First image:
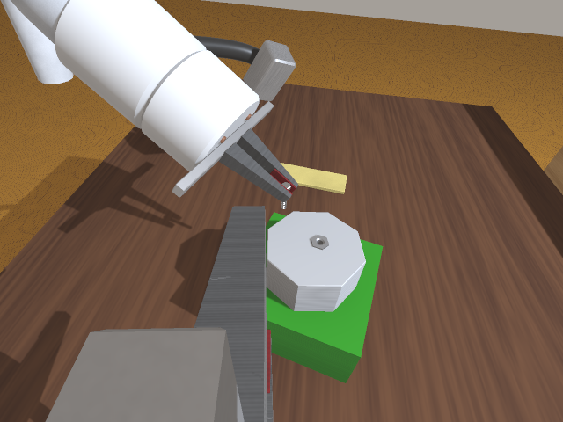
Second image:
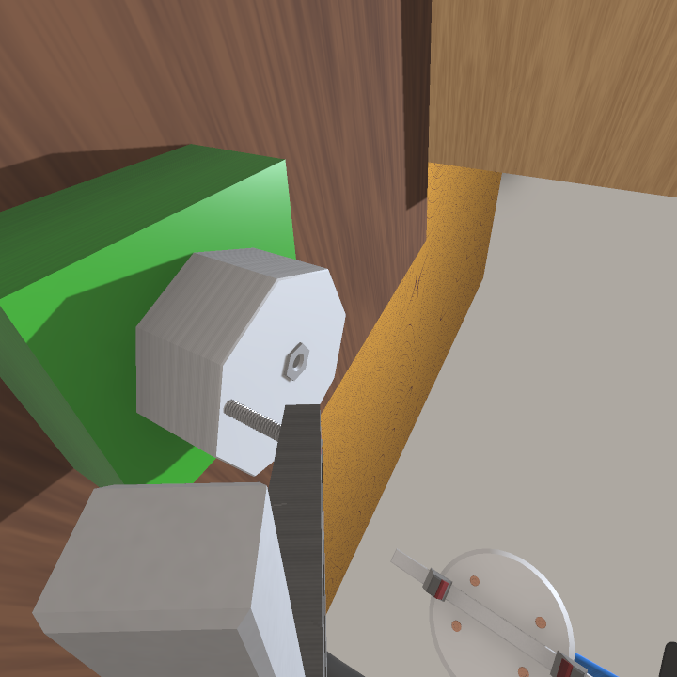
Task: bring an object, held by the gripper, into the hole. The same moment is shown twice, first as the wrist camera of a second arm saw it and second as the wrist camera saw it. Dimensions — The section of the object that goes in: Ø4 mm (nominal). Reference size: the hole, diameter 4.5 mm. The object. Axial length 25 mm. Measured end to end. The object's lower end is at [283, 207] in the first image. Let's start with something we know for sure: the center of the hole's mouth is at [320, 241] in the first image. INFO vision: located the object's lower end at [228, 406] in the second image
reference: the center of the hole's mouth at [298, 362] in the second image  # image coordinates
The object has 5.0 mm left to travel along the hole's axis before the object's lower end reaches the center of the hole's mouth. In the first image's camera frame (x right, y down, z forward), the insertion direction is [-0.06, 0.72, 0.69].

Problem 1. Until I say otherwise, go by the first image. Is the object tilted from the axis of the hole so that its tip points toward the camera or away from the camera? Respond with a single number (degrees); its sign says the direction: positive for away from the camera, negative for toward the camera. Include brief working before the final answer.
Tip at [283, 207]
20 mm back along its center line: [285, 189]
If it were straight, that would be at [285, 187]
The difference has a component of 2.2 px toward the camera
At about 0.89 px/mm, that's 2.2 / 0.89 = 2.5 mm
Its rear end leans asin(2.5 / 20) = 7° that way, so its tip points away from the camera
Final answer: 7
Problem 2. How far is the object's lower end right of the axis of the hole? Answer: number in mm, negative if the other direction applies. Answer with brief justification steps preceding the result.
Tip at [283, 207], hole at [320, 241]
Gap along the axis ≈ 5.0 mm
Pushed straight in, it lands at [283, 212]
Its miss has a component of 40.8 px left
Scale that way ≈ 1.34 px/mm
Offset = 40.8 / 1.34 = 30.4 mm
Final answer: -30.4
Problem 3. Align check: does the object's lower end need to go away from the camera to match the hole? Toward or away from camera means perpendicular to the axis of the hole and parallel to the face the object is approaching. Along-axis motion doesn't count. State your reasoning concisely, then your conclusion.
The first image: tip at [283, 207], hole at [320, 241]
The second image: tip at [228, 406], hole at [298, 362]
Let g be the gap along the axis, d the offset away from the first image's camera, and s the offset to the right in the first image
s ≈ -30.4 mm
In the first image it looks 19.1 mm out along the axis: 0.67 g + 0.74 d + 0.07 s = 19.1
In the second image it looks -11.8 mm out along the axis: 0.89 g - 0.41 d + 0.21 s = -11.8
Solving: g = 5.0 mm, d = 24.1 mm
Final answer: no
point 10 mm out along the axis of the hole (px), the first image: [322, 232]
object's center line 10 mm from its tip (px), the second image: [261, 423]
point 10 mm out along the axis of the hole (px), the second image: [324, 372]
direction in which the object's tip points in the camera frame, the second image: [-0.88, -0.37, 0.30]
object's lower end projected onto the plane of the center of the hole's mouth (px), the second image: [212, 398]
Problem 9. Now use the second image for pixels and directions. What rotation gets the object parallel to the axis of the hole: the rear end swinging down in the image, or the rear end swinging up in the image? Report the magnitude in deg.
up, 2 degrees
